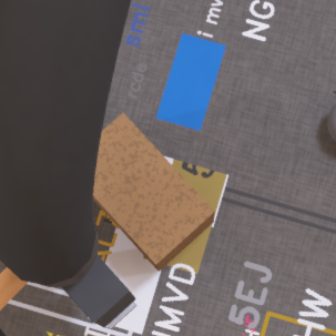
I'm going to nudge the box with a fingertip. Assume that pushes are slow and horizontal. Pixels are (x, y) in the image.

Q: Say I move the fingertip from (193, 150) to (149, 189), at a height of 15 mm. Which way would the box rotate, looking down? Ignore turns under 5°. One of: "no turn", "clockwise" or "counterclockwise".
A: no turn
